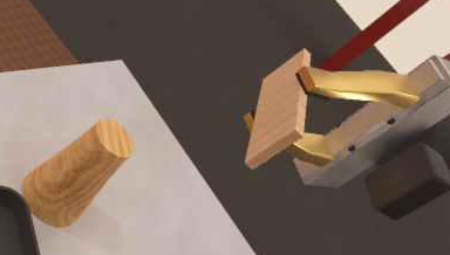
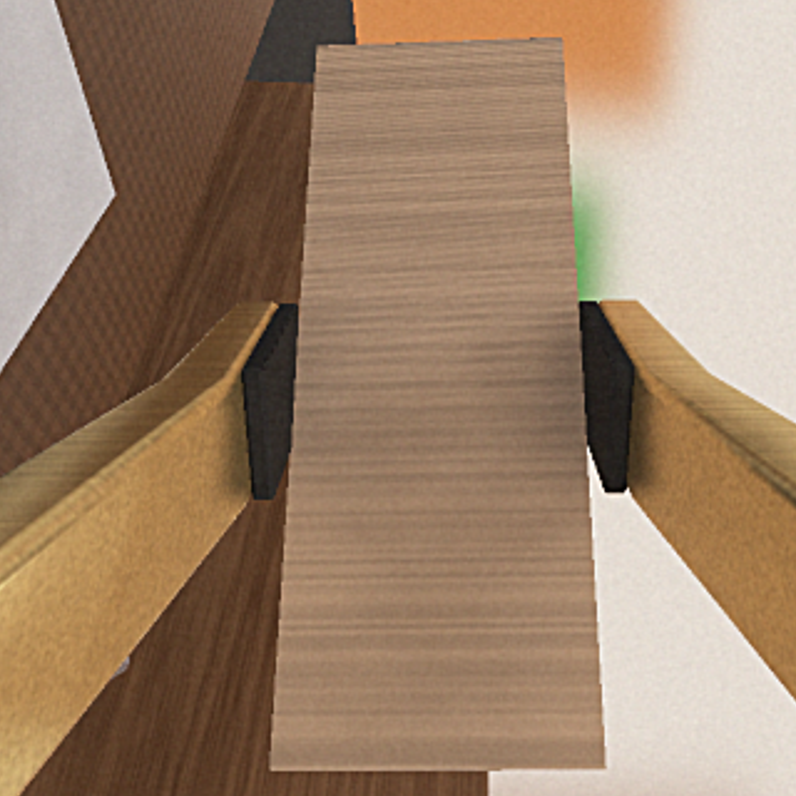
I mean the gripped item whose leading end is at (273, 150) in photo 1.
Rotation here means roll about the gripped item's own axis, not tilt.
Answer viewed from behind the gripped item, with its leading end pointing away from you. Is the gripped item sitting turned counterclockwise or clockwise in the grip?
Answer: Counterclockwise
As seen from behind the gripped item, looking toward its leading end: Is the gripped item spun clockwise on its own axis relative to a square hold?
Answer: No
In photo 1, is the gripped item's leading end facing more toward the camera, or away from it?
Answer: Toward
